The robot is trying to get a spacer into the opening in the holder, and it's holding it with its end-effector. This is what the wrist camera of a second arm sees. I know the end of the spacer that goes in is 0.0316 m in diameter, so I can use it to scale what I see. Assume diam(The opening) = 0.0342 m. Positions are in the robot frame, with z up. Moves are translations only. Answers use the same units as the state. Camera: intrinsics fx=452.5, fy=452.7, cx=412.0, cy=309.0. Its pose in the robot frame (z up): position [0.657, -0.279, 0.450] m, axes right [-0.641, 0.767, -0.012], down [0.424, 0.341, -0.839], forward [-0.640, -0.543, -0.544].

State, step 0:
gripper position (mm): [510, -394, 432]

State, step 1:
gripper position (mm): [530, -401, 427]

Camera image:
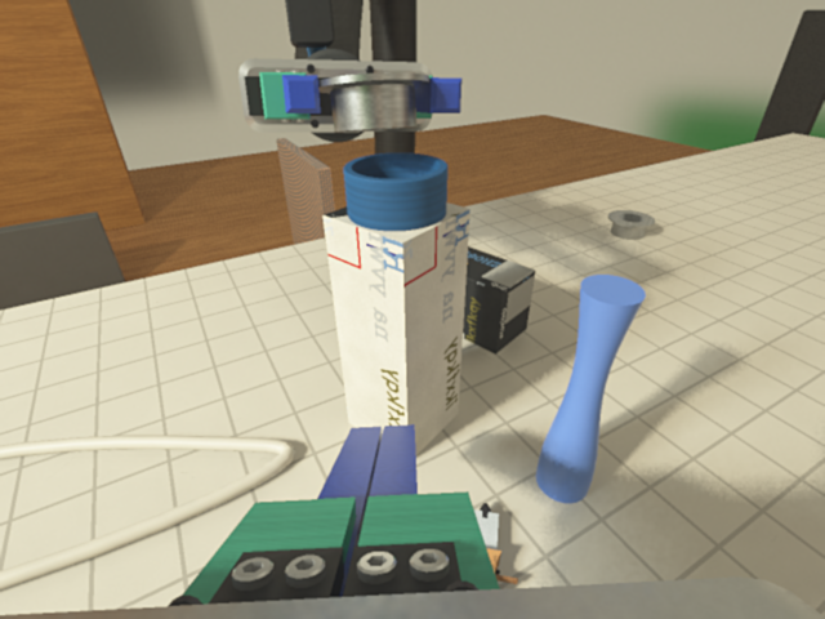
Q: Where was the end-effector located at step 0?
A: [510, -394, 432]
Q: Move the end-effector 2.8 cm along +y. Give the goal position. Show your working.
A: Now at [530, -401, 427]
Move by [0, 28, 0]
x: 530 + 0 = 530
y: -401 + 28 = -373
z: 427 + 0 = 427
Answer: [530, -373, 427]
